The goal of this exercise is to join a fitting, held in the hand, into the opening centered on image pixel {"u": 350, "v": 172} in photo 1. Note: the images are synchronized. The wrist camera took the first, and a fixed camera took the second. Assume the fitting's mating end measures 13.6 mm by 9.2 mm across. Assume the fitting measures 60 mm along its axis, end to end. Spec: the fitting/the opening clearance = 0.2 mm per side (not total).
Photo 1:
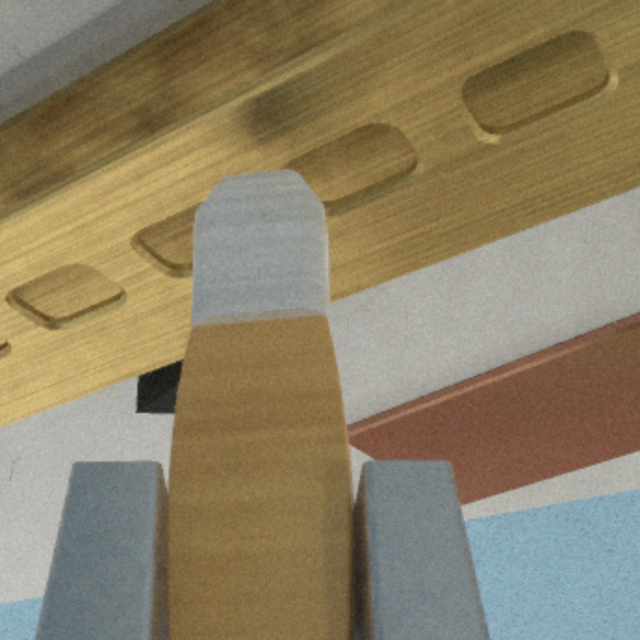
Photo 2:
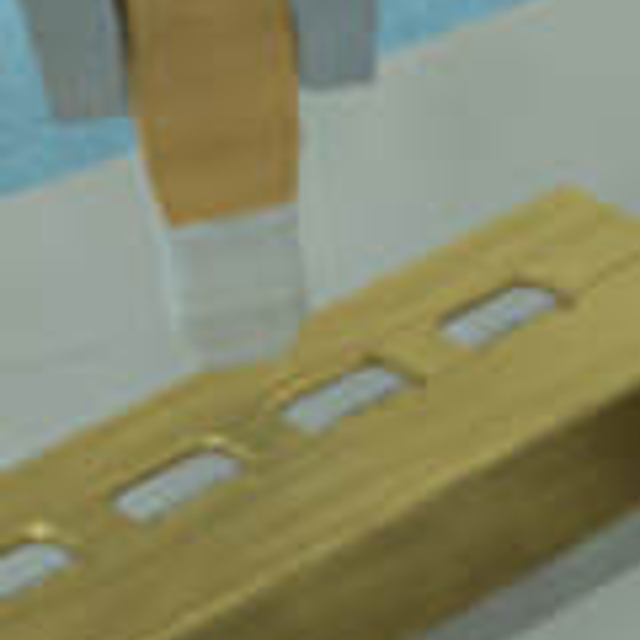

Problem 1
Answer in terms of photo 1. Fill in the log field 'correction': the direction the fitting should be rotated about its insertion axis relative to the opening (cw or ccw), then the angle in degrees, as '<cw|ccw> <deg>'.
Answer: ccw 25.1
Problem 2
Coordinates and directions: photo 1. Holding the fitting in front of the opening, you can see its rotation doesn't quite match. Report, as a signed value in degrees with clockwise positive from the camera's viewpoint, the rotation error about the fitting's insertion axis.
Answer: +25.1 degrees
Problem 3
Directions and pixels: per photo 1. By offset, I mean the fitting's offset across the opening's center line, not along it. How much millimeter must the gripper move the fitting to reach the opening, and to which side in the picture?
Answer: 9.9 mm to the right
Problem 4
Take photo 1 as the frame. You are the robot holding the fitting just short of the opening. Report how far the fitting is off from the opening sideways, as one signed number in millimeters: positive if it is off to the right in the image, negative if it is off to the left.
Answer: -9.9 mm
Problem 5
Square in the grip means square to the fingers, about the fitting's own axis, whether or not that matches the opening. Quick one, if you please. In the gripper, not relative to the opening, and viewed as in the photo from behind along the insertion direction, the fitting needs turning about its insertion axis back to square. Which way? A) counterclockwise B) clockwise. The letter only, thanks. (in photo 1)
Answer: B
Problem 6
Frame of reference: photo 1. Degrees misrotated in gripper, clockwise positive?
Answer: -8.7°
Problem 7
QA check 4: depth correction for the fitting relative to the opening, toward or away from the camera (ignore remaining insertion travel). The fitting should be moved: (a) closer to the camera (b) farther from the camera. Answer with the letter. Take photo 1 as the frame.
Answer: b
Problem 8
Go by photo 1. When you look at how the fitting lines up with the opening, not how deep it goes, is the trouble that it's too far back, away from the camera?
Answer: No
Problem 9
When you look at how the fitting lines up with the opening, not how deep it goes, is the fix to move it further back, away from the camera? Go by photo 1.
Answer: Yes
